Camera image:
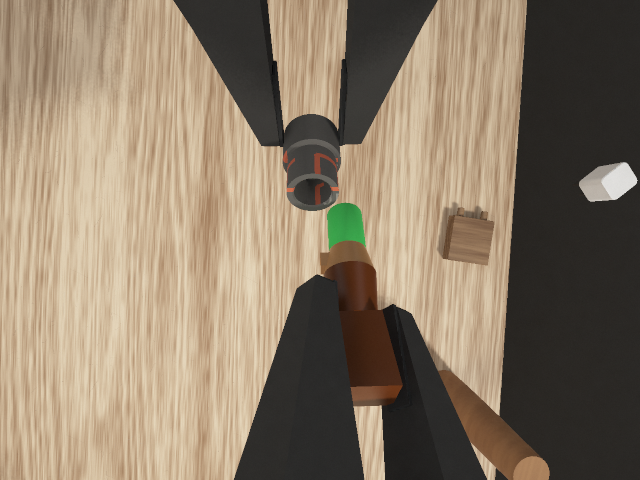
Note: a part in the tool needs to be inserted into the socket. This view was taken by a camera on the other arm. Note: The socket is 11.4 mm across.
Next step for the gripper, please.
Shift the part 9.3 mm left and 9.1 mm towards the camera. Then guide it straight in.
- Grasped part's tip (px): (344, 214)
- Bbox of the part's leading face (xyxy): [327, 202, 360, 224]
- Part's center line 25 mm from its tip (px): (350, 281)
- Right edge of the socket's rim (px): (331, 192)
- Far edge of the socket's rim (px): (314, 206)
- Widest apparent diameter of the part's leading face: 33 px
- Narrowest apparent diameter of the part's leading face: 22 px
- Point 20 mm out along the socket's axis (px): (314, 246)
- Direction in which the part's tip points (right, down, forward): [-0.03, -0.79, 0.61]
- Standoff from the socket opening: 1.0 mm
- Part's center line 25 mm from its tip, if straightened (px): (350, 281)
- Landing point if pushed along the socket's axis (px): (343, 211)
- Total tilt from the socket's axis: 0.0°
